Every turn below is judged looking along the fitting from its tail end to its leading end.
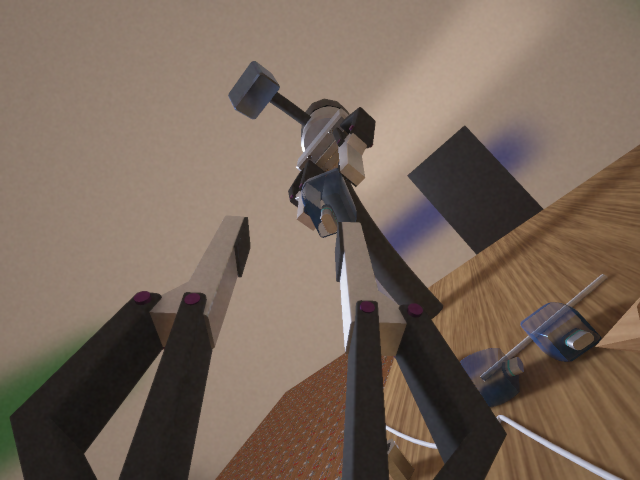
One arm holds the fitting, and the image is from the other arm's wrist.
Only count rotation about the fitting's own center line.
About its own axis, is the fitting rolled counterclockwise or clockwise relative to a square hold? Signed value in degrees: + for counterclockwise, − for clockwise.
+26
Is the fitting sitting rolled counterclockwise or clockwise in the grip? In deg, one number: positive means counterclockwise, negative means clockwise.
+26
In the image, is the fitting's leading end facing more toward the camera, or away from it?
Toward
